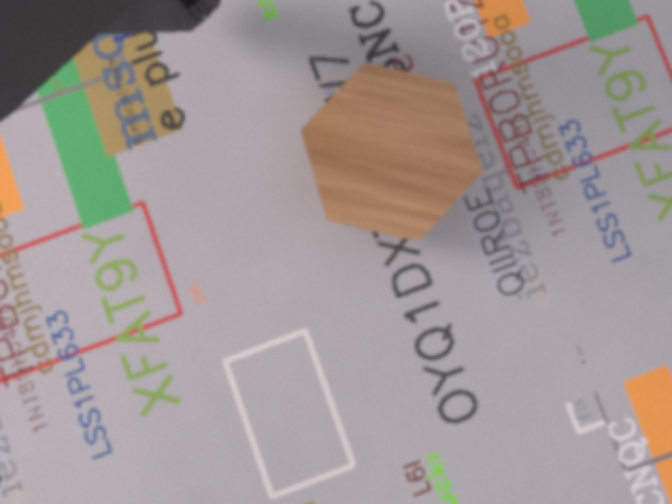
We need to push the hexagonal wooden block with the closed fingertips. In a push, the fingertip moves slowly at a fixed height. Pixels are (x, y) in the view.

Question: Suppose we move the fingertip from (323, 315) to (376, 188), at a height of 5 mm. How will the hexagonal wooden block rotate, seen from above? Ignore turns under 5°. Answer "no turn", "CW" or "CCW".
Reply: no turn
